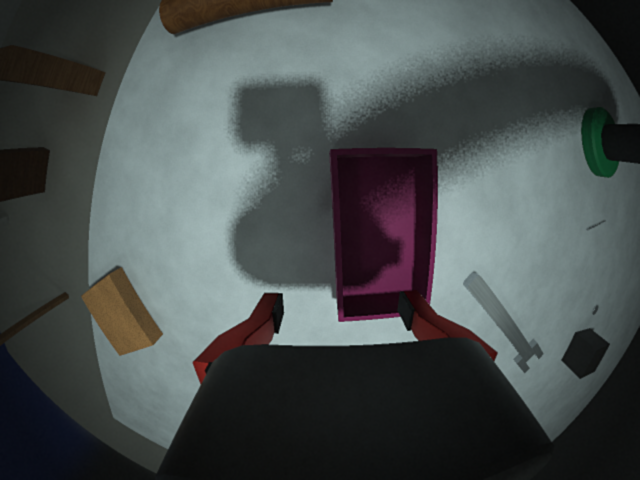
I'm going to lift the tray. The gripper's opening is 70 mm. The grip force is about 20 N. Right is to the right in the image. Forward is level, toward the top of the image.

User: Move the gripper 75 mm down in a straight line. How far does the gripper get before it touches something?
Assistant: About 66 mm
